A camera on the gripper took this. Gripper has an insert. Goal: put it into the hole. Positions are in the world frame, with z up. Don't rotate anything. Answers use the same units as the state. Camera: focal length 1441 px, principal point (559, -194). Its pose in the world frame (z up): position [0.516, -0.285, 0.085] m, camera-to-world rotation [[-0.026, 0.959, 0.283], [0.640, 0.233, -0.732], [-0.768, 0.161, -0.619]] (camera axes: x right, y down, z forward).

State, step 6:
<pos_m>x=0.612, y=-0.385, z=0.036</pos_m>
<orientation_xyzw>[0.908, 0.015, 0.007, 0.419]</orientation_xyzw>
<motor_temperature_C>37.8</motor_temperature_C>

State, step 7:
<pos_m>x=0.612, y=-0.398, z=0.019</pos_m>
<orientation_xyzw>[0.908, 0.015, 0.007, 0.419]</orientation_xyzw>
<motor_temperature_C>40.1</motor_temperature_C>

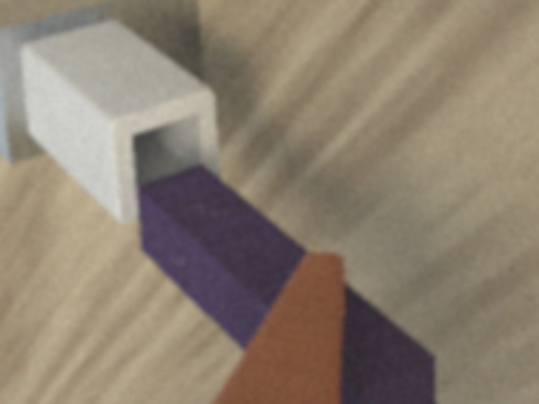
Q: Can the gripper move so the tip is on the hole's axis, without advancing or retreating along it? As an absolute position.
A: x=0.608, y=-0.398, z=0.017

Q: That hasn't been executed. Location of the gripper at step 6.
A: x=0.612, y=-0.385, z=0.036
